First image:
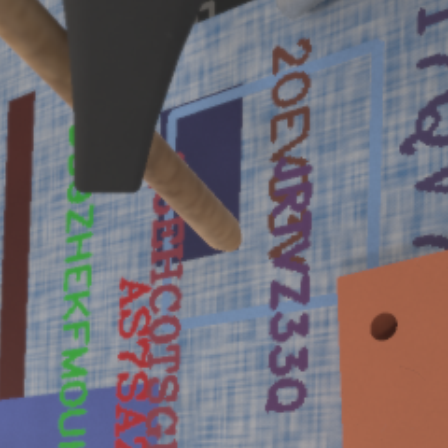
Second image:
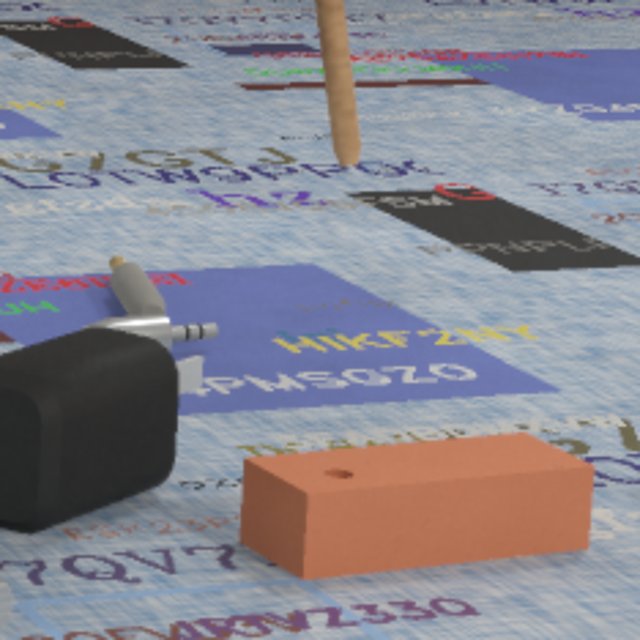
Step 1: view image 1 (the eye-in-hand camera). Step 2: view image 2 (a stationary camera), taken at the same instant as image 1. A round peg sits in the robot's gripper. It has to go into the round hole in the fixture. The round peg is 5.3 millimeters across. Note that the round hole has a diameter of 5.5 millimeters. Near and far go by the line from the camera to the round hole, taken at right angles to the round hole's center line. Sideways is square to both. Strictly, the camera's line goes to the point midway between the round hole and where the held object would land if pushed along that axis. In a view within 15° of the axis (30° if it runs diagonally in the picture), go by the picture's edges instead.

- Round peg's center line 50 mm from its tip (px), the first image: (49, 50)
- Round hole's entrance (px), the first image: (383, 326)

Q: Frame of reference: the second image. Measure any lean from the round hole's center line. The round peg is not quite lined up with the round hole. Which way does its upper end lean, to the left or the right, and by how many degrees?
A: To the left, 10.5°

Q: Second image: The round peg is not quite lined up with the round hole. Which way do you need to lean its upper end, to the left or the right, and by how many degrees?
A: To the right, 10.5°
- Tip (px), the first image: (231, 241)
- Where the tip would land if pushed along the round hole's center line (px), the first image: (392, 320)
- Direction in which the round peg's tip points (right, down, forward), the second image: [0.12, 0.99, 0.04]
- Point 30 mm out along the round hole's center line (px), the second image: (349, 315)
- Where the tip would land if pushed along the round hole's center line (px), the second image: (329, 471)
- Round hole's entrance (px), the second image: (339, 473)
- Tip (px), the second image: (349, 164)

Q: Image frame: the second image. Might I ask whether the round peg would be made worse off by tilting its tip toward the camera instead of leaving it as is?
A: Yes

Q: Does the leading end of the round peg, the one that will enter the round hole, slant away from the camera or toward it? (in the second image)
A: toward
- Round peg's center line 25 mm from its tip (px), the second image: (332, 29)

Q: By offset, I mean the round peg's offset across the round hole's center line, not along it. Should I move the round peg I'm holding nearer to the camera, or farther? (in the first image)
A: I should move it farther.
